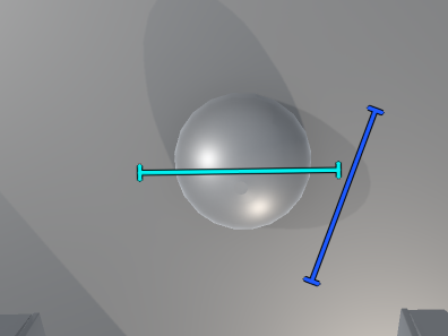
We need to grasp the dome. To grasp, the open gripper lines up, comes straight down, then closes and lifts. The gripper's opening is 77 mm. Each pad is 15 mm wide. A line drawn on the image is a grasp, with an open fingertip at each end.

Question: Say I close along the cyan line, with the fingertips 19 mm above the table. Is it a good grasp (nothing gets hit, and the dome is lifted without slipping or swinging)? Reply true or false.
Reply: false
